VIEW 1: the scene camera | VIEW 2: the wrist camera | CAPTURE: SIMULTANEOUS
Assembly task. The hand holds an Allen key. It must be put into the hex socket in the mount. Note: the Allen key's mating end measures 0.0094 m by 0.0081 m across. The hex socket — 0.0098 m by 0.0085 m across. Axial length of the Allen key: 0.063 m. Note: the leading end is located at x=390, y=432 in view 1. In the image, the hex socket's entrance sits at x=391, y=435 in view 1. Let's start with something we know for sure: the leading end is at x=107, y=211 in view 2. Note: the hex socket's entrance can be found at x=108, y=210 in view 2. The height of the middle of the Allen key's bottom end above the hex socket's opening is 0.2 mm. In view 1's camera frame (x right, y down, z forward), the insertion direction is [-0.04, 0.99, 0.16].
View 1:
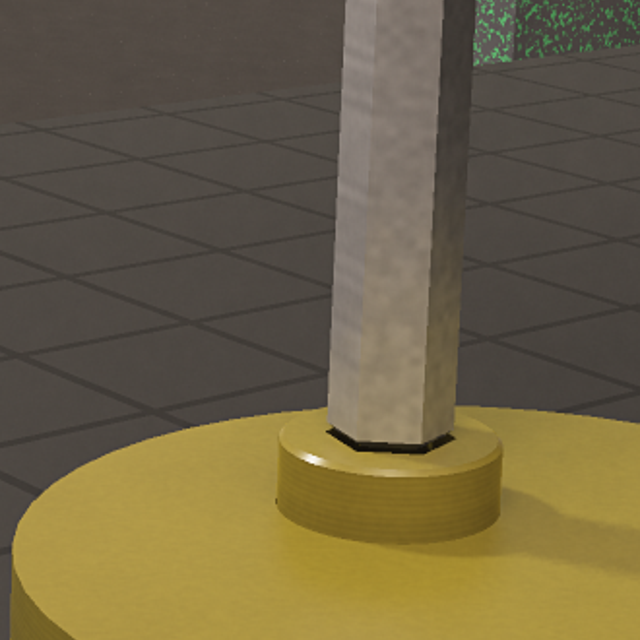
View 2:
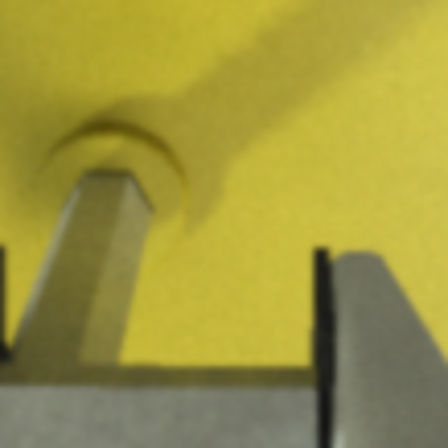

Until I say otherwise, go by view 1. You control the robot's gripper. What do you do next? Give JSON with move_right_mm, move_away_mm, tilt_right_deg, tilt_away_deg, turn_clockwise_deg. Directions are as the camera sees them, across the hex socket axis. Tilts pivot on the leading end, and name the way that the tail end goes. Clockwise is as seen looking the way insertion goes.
{"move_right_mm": 0.1, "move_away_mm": 0.0, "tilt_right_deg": 0, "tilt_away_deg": 0, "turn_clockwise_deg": 0}
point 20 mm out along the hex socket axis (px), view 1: x=402, y=170
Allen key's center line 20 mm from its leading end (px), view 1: x=402, y=168
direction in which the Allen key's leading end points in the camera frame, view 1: [-0.04, 0.99, 0.16]
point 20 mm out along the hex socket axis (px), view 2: x=90, y=269
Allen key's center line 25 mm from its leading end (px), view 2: x=84, y=286
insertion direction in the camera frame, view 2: [-0.02, -0.16, 0.99]
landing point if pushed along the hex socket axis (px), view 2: x=107, y=210
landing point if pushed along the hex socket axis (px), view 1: x=389, y=434
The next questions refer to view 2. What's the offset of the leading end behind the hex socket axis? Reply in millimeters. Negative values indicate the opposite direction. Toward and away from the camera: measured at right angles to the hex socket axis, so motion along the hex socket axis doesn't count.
0.1
